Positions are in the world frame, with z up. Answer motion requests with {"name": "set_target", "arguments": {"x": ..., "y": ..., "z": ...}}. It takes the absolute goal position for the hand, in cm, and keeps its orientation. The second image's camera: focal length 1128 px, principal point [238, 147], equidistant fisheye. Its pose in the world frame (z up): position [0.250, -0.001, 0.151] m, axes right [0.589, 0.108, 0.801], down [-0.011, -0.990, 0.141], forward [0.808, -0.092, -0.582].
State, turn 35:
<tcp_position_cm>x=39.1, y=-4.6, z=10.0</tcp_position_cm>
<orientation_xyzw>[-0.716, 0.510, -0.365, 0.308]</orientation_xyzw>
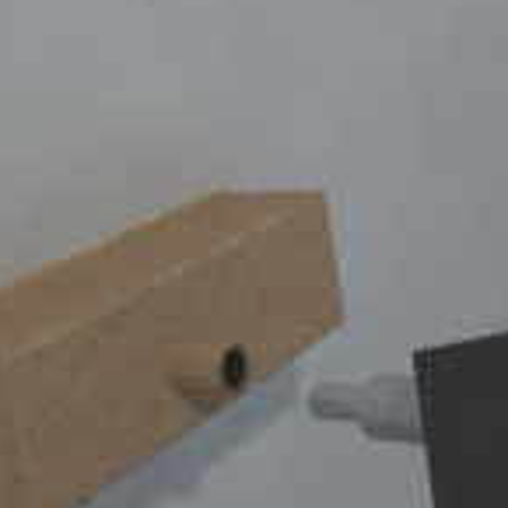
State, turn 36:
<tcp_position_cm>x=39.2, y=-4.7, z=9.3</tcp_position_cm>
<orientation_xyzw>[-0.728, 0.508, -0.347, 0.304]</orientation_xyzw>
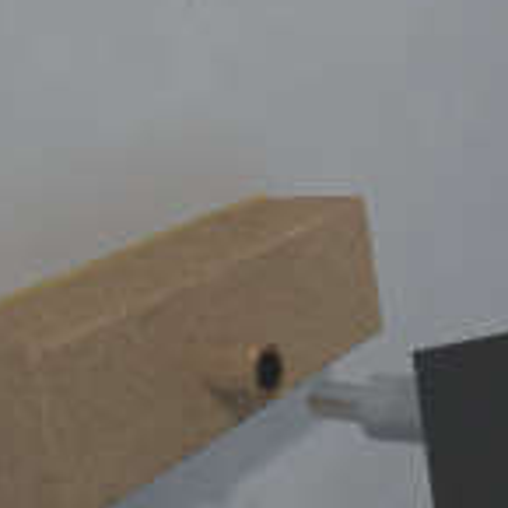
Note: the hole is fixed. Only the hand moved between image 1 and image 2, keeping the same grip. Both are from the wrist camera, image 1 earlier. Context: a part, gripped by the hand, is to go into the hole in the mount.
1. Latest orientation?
[-0.728, 0.508, -0.347, 0.304]

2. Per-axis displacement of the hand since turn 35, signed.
x=0.1, y=-0.1, z=-0.7
